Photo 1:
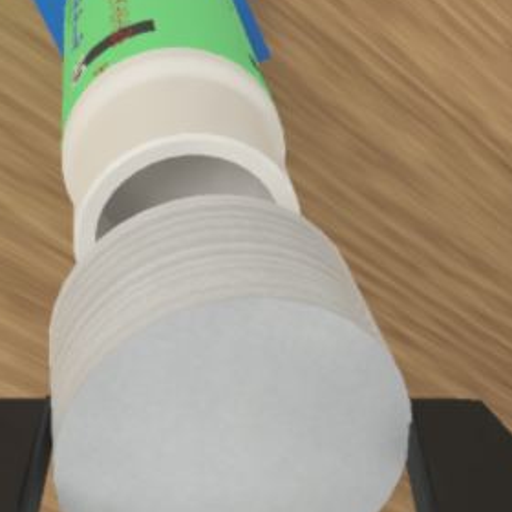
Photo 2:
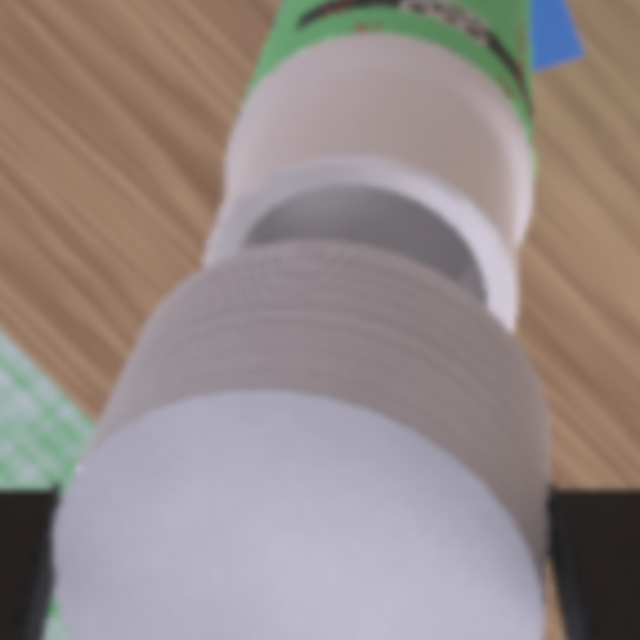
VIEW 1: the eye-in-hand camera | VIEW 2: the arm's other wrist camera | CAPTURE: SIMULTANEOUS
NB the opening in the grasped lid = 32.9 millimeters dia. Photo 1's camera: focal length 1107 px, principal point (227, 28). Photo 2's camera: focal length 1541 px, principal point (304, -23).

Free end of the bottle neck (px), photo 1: (189, 239)
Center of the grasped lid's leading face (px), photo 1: (205, 330)
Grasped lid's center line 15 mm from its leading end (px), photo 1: (227, 414)
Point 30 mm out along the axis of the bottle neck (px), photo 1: (215, 380)
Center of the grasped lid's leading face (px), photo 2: (334, 424)
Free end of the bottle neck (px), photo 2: (356, 298)
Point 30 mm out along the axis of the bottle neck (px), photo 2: (321, 499)
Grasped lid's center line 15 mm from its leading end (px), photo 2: (304, 543)
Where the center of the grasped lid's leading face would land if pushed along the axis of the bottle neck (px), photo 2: (357, 297)
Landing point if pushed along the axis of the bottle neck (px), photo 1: (189, 240)

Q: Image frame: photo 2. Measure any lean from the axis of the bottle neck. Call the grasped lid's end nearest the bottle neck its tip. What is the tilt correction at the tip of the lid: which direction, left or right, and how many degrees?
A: Left, 2°

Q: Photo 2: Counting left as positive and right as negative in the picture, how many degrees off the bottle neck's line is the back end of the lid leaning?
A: 2°

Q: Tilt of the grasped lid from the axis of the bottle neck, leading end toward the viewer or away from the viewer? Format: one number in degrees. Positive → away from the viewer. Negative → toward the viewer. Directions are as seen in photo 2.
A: -1
